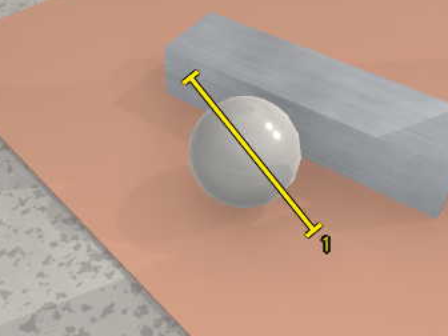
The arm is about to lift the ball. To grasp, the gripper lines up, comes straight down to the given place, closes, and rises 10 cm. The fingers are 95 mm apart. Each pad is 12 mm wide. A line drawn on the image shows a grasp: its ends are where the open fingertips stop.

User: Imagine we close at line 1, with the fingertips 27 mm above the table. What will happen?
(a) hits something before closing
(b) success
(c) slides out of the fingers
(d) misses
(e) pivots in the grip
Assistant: b
